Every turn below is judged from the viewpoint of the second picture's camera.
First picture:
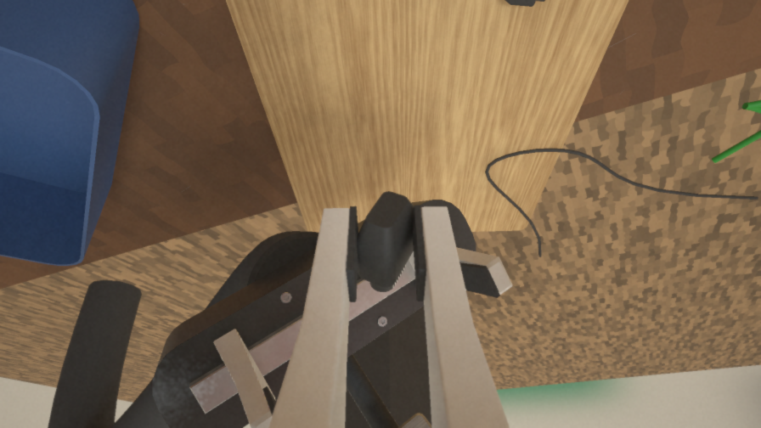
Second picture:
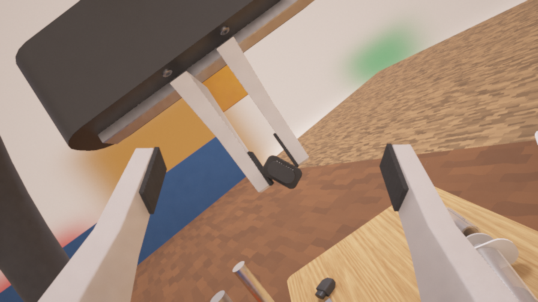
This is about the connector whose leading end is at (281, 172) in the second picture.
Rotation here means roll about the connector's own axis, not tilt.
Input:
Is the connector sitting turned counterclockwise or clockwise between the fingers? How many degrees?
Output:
26° counterclockwise
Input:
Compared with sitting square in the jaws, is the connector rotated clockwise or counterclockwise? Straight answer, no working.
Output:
Counterclockwise
